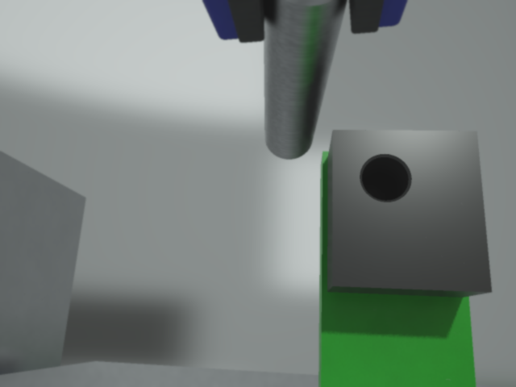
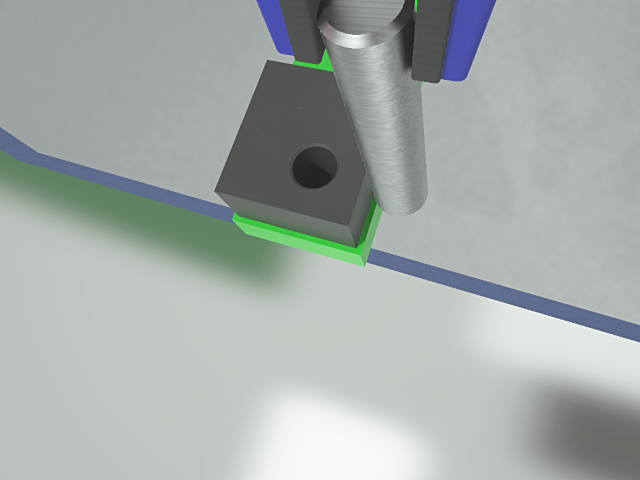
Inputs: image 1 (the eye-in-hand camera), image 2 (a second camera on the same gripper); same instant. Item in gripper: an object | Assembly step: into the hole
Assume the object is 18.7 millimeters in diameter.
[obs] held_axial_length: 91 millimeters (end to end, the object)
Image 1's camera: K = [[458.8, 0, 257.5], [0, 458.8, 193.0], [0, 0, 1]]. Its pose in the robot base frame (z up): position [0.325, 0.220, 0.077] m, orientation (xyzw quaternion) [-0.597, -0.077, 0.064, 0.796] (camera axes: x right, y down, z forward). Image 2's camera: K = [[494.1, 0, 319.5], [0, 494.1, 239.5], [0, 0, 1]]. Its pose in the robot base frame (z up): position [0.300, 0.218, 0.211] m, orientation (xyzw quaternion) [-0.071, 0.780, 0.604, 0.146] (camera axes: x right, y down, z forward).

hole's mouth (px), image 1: (385, 177)
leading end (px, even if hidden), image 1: (288, 138)
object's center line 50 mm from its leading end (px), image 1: (296, 70)
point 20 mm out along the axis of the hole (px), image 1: (395, 161)
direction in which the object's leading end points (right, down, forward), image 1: [0.02, 0.28, 0.96]
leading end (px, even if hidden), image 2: (401, 193)
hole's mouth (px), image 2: (314, 166)
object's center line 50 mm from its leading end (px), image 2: (386, 118)
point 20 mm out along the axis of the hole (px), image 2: (304, 143)
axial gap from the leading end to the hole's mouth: 17.4 mm
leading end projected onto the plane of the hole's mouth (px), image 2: (402, 210)
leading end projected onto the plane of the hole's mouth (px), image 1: (289, 154)
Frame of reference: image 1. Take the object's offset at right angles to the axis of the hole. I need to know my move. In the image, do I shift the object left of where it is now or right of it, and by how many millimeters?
Right of it, 41.2 mm
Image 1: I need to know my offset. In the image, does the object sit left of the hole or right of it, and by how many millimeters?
Left of it, 41.2 mm
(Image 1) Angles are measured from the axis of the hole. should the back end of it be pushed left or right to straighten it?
left
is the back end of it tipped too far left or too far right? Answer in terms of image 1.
right
